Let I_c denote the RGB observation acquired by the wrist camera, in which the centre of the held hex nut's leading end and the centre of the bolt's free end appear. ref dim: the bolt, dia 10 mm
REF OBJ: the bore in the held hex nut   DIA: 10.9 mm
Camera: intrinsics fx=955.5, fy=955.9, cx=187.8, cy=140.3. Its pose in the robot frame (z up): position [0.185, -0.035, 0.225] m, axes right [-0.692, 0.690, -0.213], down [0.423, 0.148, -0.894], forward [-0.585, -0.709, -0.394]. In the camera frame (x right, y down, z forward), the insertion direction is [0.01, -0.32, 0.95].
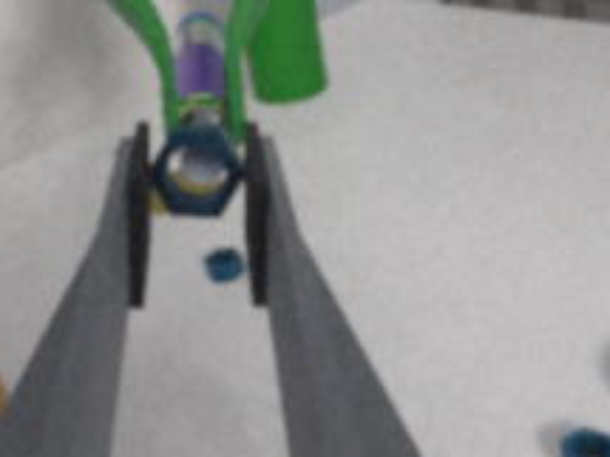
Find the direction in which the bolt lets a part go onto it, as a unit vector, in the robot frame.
[-0.69, -0.71, -0.09]

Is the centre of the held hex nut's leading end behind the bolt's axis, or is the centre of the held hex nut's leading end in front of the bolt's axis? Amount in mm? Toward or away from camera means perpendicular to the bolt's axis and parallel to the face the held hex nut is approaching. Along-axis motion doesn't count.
2.3 mm in front

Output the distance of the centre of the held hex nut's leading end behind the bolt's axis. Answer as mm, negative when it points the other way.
-2.3

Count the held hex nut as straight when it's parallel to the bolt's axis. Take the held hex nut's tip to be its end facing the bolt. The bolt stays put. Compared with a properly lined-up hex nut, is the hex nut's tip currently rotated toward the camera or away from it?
The tip is rotated 8° away from the camera.

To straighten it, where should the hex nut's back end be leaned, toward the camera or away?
It should be leaned away from the camera.

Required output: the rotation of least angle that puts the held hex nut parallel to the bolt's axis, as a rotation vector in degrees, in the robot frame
[-6, 6, 2]

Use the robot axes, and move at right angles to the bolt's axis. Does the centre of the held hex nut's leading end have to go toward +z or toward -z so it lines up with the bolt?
-z

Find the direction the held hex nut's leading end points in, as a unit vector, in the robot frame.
[-0.71, -0.67, -0.23]
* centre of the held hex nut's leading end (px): x=198, y=165
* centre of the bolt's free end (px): x=202, y=162
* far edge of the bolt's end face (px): x=202, y=185
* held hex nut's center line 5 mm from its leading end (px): x=196, y=171
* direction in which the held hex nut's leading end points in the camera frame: [0.08, -0.19, 0.98]
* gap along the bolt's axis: 7.5 mm
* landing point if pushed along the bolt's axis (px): x=198, y=152
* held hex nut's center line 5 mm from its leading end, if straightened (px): x=198, y=174
